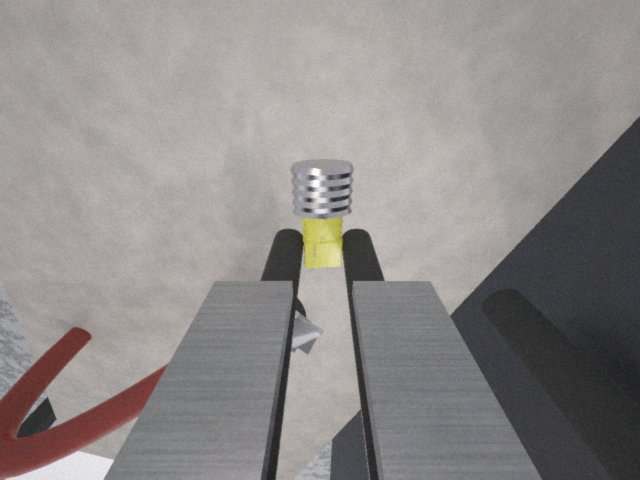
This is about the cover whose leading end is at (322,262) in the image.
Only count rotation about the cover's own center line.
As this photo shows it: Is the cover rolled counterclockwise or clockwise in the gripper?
counterclockwise
